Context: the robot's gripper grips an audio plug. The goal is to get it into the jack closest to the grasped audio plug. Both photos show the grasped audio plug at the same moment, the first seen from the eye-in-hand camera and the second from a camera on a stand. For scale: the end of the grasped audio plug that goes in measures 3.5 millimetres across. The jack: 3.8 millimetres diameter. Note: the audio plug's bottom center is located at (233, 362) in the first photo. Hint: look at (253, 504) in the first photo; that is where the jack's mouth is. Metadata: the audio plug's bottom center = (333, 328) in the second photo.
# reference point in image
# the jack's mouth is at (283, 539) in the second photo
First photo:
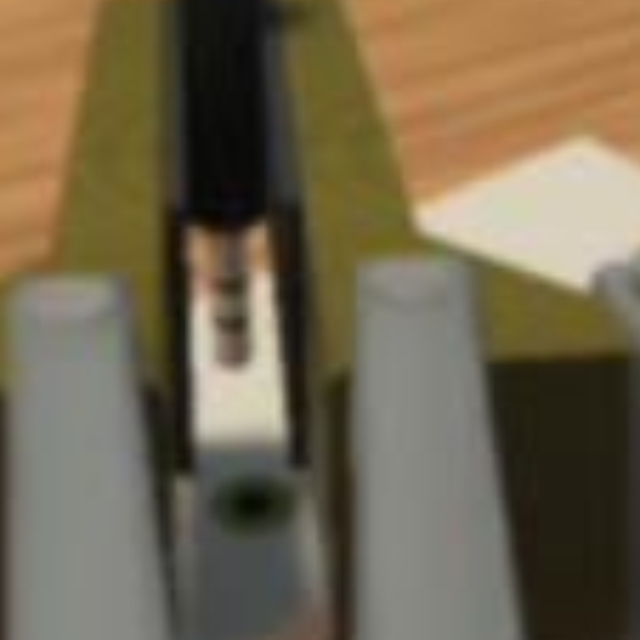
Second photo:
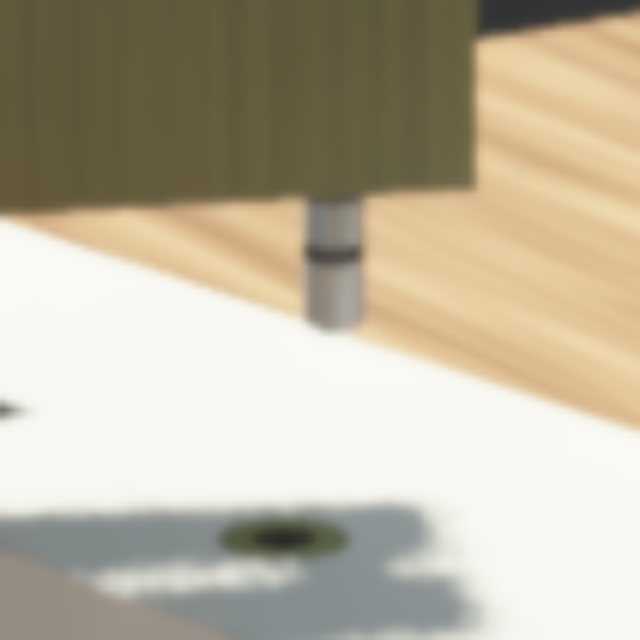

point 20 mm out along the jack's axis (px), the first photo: (245, 296)
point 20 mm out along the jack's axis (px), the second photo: (283, 196)
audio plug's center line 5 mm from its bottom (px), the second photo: (333, 242)
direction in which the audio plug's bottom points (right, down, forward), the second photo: [0.00, 0.95, 0.31]
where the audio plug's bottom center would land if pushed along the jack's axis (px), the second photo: (333, 530)
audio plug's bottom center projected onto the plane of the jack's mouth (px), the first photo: (238, 482)
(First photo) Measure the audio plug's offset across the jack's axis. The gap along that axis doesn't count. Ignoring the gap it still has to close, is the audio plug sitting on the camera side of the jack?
No
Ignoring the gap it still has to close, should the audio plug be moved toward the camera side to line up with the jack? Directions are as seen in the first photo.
Yes
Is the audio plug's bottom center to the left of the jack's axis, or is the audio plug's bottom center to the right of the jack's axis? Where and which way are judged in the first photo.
left
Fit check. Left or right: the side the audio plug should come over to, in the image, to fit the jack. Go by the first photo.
Right
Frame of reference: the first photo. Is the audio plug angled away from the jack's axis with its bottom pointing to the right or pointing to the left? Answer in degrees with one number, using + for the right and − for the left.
0.0
